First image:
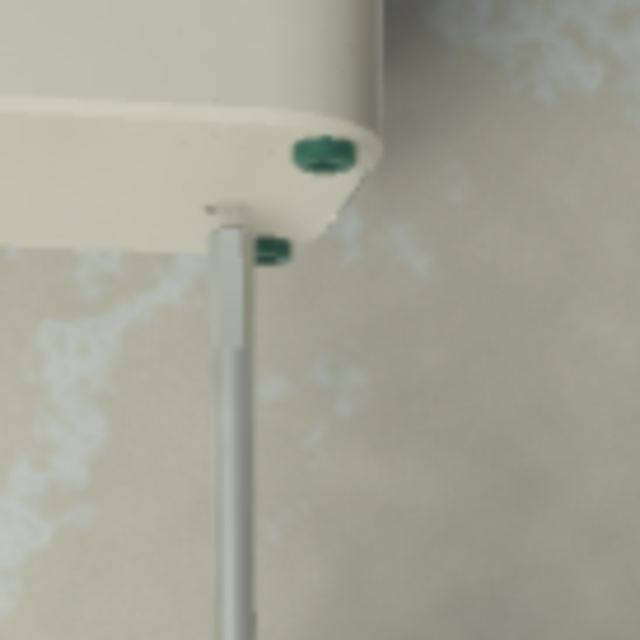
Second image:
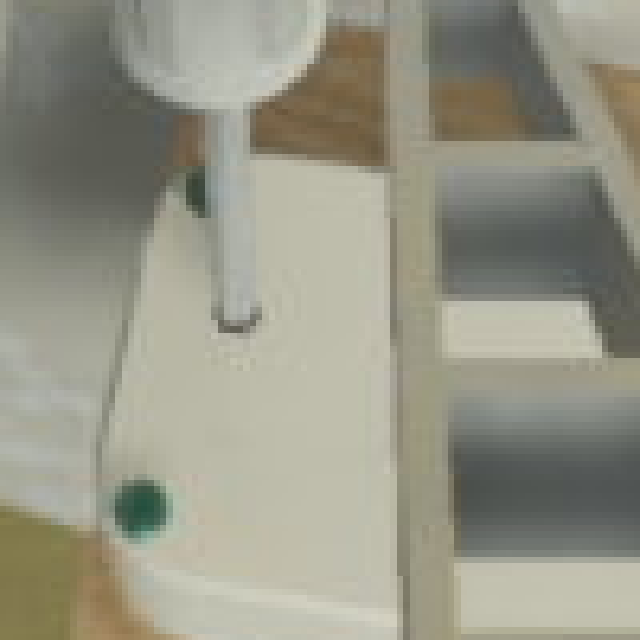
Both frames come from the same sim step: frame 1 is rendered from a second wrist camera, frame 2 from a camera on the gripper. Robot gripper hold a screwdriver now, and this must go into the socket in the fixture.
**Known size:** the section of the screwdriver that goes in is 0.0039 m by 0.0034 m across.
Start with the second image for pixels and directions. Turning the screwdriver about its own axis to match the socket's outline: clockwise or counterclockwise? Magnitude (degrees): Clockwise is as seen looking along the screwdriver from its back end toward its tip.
Unclear from this view: somewhere between 15° clockwise and 22° counterclockwise. I'd look again from closer, or from another side.
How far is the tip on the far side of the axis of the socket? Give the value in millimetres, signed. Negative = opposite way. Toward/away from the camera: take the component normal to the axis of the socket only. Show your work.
The second image: tip at (236, 307), socket at (237, 311)
The first image: tip at (230, 231), socket at (230, 209)
Let g be the gap along the axis, d the offset away from the second image's camera, and s the offset to the right in the second image
s ≈ -0.1 mm
In the second image it looks 0.4 mm out along the axis: 0.37 g + 0.93 d = 0.4
In the first image it looks 1.7 mm out along the axis: 0.97 g + 0.24 d + 0.03 s = 1.7
Solving: g = 1.8 mm, d = -0.3 mm
Answer: -0.3
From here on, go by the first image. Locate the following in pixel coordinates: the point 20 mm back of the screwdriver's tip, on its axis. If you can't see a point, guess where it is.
(232, 469)
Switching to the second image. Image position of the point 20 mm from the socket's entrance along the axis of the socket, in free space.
(232, 222)
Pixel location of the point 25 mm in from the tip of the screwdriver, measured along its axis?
(229, 193)
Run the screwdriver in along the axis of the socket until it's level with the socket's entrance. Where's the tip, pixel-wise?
(236, 315)
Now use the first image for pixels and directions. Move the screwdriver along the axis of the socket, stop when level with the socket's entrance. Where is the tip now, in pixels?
(230, 208)
